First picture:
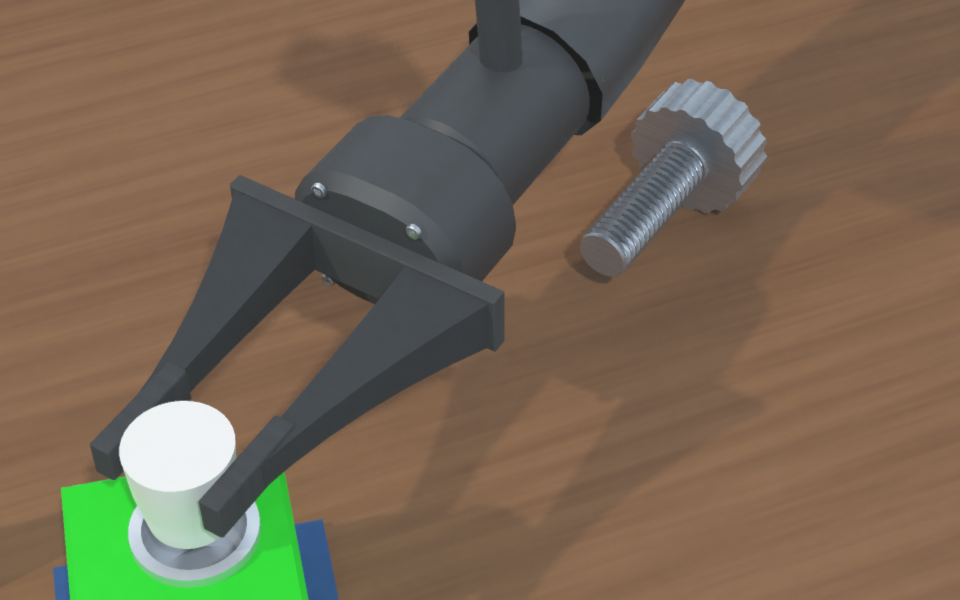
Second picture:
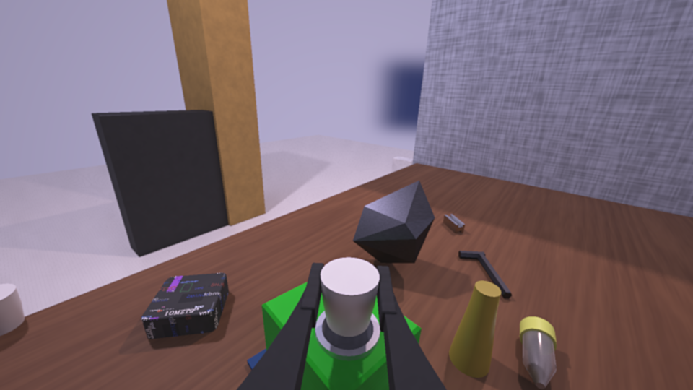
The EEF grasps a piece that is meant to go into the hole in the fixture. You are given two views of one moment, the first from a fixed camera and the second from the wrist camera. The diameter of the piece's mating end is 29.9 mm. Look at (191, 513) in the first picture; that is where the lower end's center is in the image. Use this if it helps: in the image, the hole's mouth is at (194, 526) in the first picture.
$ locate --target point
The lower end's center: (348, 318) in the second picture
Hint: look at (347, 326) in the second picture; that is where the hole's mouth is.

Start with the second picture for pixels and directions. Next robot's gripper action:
It's lined up and straight, so guide it straight in.
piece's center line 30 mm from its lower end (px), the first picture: (177, 447)
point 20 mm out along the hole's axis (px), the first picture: (185, 483)
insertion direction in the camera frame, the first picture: [0.01, 0.68, 0.73]
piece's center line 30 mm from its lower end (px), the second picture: (349, 276)
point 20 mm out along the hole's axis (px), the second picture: (348, 299)
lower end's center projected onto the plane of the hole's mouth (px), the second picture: (347, 326)
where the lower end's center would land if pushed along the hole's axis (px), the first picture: (193, 526)

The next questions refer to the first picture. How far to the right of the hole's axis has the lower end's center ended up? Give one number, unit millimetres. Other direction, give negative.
0.0

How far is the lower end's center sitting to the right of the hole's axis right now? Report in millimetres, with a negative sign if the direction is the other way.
0.0
